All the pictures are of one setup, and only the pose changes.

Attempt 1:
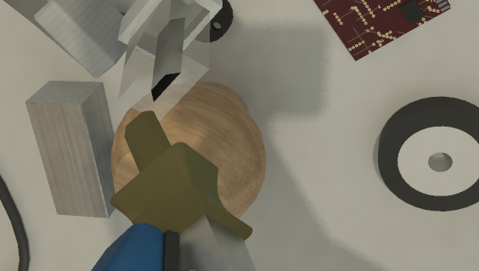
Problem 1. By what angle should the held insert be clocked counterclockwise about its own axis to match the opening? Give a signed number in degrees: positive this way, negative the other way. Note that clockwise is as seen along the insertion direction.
18.3

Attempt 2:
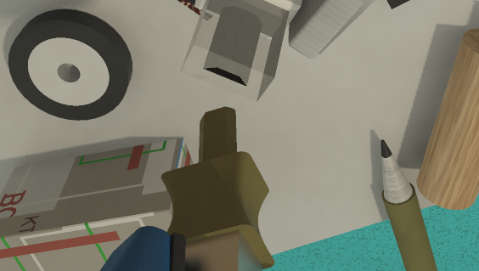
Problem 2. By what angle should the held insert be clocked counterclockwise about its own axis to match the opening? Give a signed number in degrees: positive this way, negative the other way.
-42.6

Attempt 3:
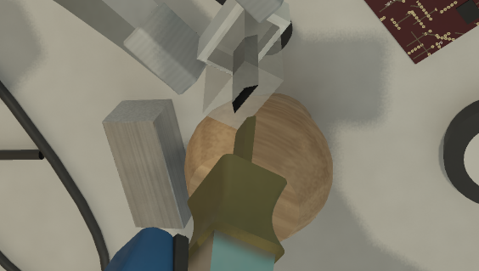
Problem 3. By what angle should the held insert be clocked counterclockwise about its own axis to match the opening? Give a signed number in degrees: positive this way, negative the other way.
-2.8

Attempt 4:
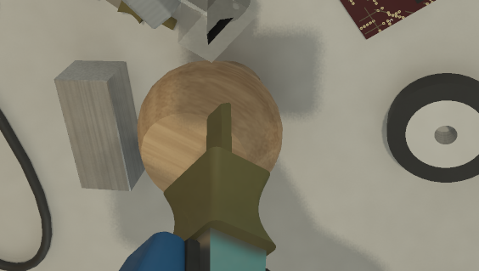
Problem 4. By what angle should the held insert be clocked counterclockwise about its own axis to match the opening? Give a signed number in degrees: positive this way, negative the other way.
0.0

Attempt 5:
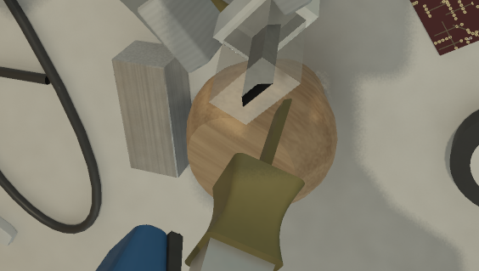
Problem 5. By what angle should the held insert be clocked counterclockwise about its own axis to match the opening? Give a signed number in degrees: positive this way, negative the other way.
-17.9

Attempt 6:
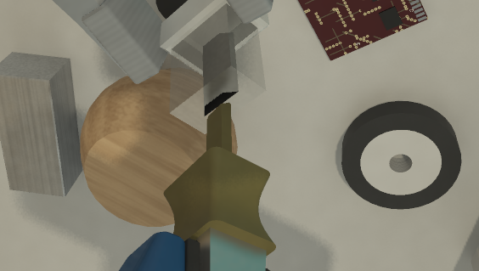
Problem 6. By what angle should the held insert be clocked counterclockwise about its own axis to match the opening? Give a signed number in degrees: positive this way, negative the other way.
-7.8

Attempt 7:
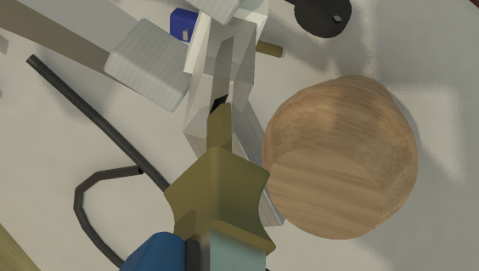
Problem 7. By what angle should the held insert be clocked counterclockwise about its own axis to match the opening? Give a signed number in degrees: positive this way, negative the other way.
21.0

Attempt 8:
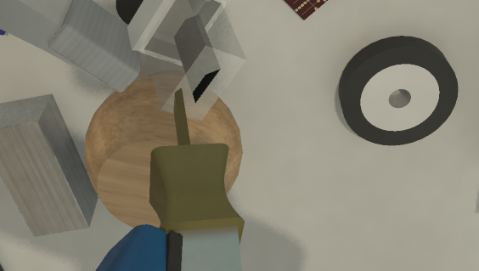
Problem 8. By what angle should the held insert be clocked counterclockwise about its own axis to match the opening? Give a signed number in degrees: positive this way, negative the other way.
-27.1
